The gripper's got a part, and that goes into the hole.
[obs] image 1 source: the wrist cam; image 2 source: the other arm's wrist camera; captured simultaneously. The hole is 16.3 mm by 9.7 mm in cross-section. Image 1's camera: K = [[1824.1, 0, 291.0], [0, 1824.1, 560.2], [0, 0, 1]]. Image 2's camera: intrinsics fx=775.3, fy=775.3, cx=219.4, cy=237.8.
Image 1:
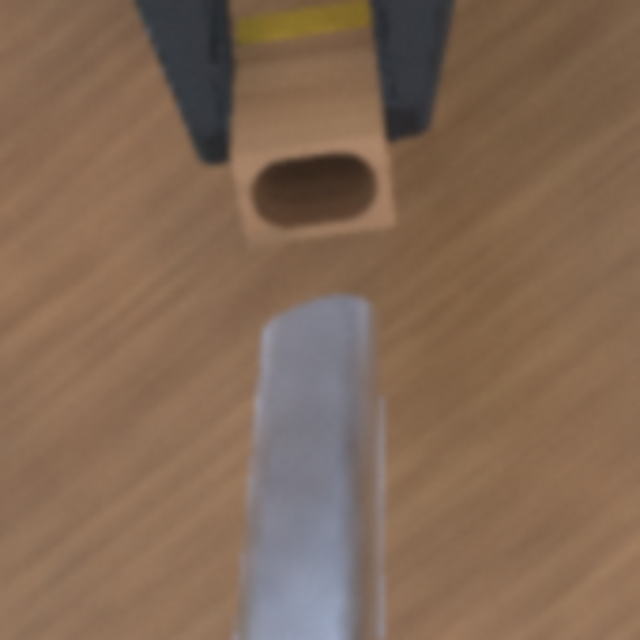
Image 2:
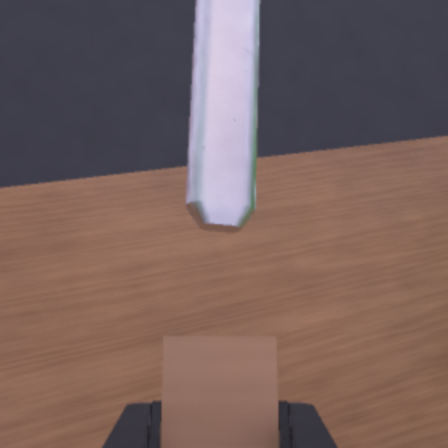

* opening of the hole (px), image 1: [314, 190]
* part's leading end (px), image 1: [321, 315]
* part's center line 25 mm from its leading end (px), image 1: [317, 428]
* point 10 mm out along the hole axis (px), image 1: [315, 227]
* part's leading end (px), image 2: [219, 228]
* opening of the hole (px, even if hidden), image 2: [219, 344]
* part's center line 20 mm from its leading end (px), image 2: [223, 136]
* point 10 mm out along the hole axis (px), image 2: [219, 290]
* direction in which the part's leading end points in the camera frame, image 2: [-0.03, 0.95, -0.32]
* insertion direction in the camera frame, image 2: [0.00, 0.94, -0.35]
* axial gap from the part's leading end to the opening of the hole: 24.2 mm
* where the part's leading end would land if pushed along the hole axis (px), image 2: [219, 349]
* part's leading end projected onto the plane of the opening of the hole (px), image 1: [319, 221]
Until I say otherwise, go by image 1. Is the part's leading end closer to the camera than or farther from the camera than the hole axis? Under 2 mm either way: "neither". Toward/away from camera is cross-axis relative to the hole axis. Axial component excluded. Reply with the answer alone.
farther
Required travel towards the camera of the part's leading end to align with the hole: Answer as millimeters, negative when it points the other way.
4.4
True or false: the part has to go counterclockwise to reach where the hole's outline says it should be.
False.
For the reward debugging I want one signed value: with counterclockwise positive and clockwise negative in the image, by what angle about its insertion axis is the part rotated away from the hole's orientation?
10.2°
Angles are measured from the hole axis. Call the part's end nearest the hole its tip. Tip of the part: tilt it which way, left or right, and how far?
2.1° to the left
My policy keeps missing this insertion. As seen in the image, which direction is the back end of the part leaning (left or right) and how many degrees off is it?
Left, 2.1 degrees
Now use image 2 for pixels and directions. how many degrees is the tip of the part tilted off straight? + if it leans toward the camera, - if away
-1.5°
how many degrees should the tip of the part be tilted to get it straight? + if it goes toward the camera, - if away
+1.5°
